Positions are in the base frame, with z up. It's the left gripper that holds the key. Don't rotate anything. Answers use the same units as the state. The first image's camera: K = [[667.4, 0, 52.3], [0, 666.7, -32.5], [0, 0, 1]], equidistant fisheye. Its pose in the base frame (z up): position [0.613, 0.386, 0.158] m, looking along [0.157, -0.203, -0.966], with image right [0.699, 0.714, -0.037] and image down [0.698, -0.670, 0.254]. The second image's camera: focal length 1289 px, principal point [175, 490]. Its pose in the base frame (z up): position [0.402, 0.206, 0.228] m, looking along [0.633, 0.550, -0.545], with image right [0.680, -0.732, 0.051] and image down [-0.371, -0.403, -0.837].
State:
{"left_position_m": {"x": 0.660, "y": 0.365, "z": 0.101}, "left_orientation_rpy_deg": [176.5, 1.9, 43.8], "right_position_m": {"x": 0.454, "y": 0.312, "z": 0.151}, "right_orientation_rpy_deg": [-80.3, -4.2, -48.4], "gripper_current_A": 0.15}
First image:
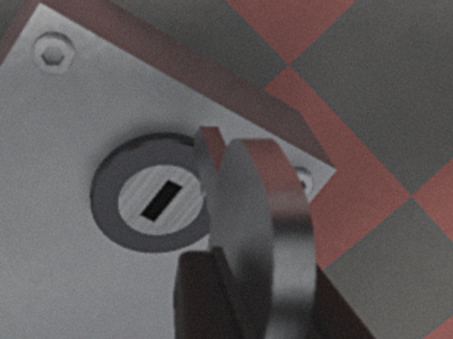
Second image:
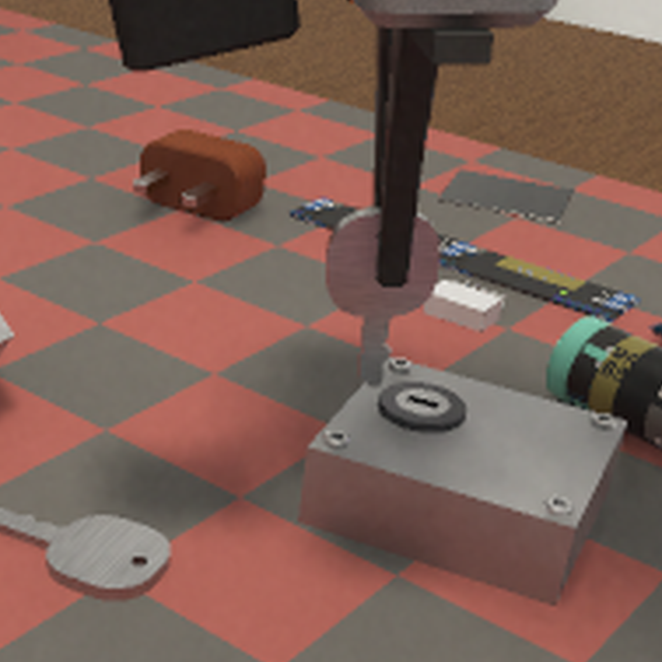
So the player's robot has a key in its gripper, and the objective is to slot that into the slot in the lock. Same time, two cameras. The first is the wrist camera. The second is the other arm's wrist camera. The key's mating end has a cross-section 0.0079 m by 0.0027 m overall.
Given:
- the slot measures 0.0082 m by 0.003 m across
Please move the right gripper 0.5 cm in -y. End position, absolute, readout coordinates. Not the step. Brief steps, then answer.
Now at {"x": 0.454, "y": 0.312, "z": 0.151}
Move by {"x": 0.000, "y": -0.005, "z": 0.000}
x: 0.454 + 0.000 = 0.454
y: 0.312 - 0.005 = 0.307
z: 0.151 + 0.000 = 0.151
Final answer: {"x": 0.454, "y": 0.307, "z": 0.151}
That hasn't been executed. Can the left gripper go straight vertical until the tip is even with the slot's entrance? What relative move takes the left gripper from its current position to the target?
{"x": 0.000, "y": 0.000, "z": -0.002}
